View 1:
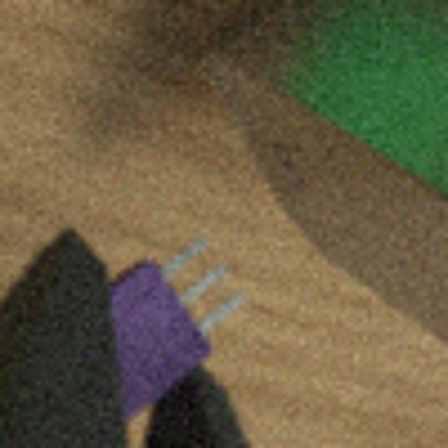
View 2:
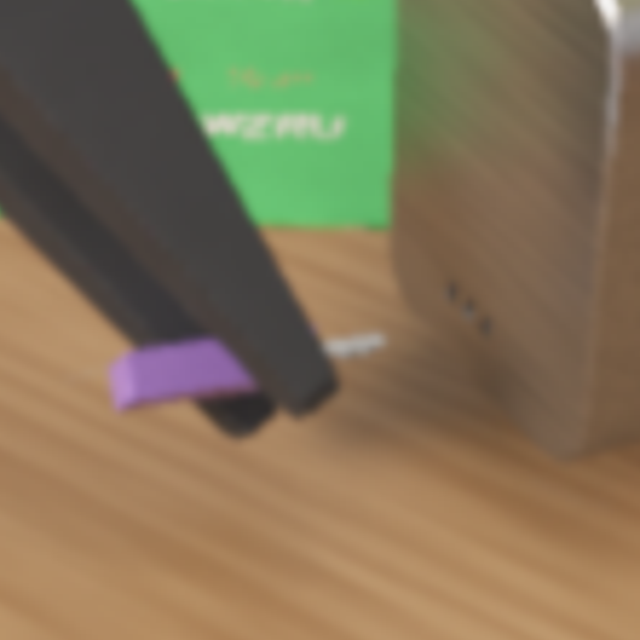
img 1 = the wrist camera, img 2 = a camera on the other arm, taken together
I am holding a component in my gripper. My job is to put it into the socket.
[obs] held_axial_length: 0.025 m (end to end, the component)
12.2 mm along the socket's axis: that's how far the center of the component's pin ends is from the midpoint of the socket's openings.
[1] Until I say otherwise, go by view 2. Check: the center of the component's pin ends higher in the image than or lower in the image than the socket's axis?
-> lower
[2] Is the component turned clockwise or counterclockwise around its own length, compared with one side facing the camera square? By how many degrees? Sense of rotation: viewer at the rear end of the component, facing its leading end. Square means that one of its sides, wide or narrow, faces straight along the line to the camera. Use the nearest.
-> Unclear from this view: probably between 8.0 degrees clockwise and 25.0 degrees counterclockwise. I'd look again from closer, or from another side.
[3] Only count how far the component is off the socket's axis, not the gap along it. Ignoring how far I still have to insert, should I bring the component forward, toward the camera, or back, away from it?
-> I should bring it back.
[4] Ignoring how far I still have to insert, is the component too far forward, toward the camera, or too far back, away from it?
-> It's too far forward.
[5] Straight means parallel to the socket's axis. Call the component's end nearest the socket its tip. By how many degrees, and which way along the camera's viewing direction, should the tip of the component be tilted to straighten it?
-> 9.5° away from the camera
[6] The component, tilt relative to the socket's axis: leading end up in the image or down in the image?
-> down
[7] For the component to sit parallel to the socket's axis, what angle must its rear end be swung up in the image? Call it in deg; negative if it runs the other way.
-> -6.6
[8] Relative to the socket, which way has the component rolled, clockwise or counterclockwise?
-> counterclockwise
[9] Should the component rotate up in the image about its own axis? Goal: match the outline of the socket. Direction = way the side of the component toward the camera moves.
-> no
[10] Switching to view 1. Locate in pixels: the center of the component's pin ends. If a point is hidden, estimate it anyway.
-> x=223, y=267
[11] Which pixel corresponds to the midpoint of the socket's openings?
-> x=288, y=165
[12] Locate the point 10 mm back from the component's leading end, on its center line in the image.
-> x=150, y=325
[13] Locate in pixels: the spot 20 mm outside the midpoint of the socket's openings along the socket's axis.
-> x=155, y=302
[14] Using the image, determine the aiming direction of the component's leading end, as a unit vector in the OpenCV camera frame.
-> [0.75, -0.56, 0.35]
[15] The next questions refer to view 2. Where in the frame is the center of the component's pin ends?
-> x=373, y=344
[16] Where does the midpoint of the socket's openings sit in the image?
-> x=467, y=306
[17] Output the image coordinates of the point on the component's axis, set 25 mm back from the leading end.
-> x=121, y=382
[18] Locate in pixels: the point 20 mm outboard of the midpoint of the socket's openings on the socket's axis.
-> x=286, y=356
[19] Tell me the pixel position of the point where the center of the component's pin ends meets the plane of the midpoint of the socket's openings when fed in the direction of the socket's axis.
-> x=483, y=314
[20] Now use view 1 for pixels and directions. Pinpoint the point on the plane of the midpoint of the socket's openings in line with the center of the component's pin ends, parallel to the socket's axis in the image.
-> x=302, y=185
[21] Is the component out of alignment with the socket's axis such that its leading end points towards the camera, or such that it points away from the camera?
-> away
